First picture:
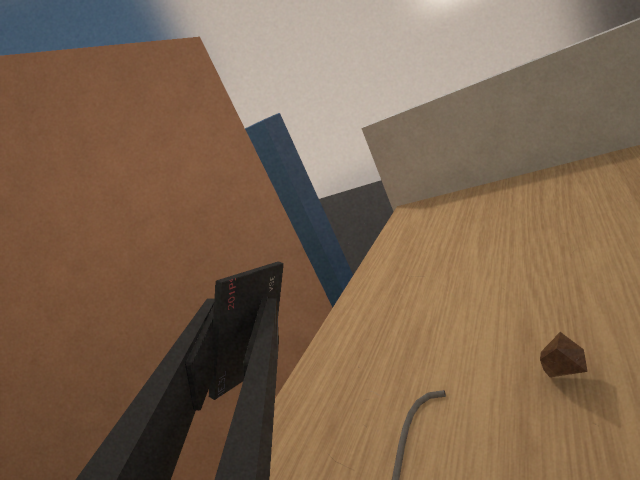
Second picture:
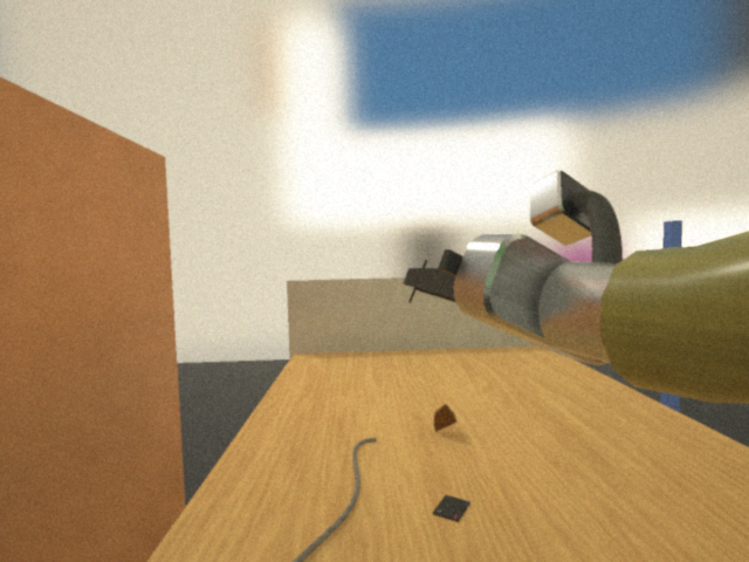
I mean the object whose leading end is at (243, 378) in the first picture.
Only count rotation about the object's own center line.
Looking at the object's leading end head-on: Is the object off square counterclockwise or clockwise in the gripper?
counterclockwise
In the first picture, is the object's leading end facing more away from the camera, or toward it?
away
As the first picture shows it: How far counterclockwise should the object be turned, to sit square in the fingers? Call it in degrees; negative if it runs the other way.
31
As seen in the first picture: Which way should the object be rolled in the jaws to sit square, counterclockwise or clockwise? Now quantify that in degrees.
counterclockwise, 31°
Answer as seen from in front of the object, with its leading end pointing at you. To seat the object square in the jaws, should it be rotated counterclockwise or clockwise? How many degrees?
clockwise, 31°
